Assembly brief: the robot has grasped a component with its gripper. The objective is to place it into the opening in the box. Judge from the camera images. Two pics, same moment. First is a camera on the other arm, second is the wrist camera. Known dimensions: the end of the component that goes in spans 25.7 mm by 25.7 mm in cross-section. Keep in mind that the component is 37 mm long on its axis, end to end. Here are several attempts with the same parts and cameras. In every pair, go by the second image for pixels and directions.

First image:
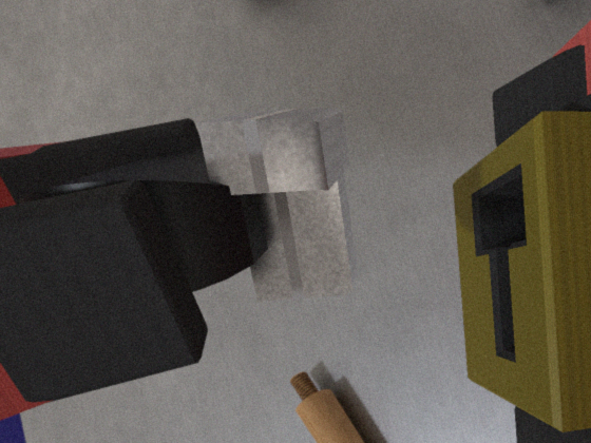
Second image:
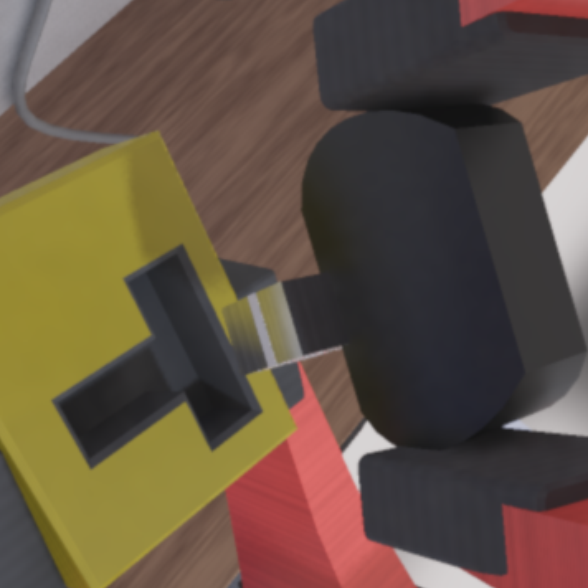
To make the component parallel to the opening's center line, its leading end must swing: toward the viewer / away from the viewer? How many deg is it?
6 deg toward
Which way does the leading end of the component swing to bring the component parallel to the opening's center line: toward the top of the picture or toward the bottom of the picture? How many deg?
10 deg up
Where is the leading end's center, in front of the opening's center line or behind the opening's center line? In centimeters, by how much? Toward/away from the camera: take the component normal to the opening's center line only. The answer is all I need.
0.9 cm behind
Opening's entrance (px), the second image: (152, 379)
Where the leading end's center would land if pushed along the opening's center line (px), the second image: (207, 329)
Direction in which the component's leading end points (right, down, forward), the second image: [-0.62, 0.16, 0.77]

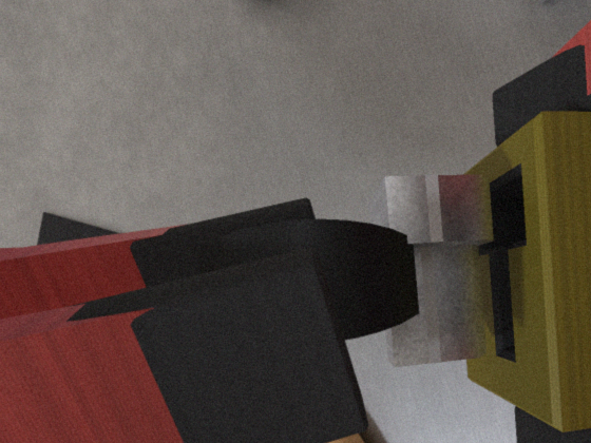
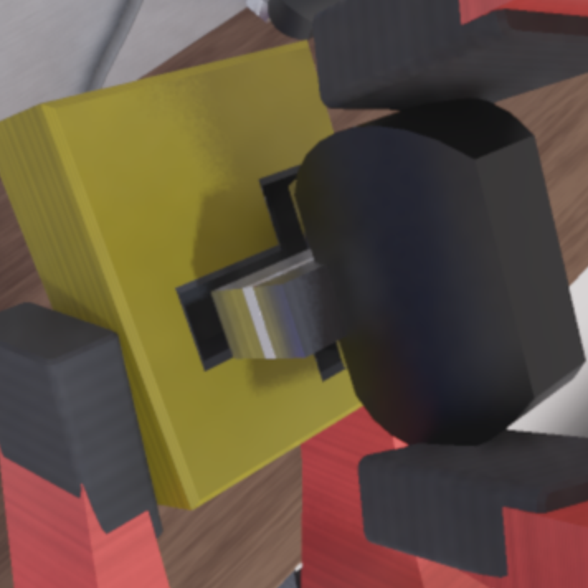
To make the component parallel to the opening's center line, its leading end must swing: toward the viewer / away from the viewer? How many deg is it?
0 deg
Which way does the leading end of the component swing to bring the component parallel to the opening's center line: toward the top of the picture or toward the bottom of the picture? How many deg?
0 deg
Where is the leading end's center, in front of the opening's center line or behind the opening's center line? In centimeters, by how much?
0.0 cm
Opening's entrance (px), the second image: (274, 291)
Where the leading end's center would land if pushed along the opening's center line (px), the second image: (274, 291)
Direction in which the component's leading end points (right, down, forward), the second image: [-0.70, -0.01, 0.71]

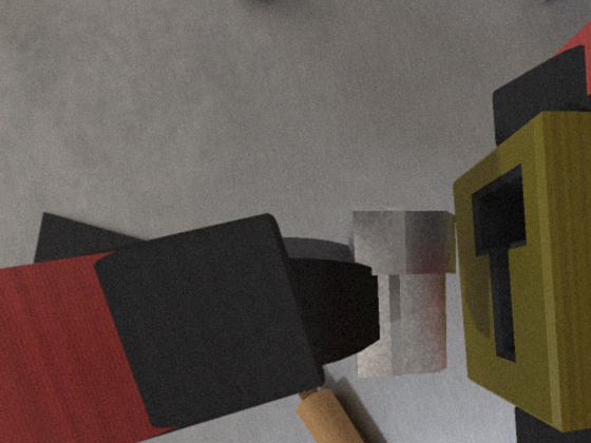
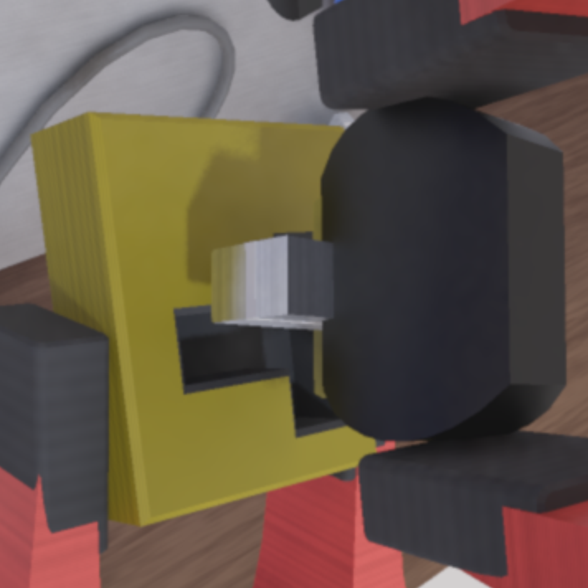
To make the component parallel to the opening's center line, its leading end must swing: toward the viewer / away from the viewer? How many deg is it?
2 deg away
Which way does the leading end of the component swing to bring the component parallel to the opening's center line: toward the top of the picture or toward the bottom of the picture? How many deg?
1 deg up
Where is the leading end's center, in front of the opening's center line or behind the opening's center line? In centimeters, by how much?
0.2 cm in front
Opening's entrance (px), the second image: (267, 339)
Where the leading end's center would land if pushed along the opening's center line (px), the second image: (249, 299)
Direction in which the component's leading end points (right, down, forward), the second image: [-0.73, 0.02, 0.69]
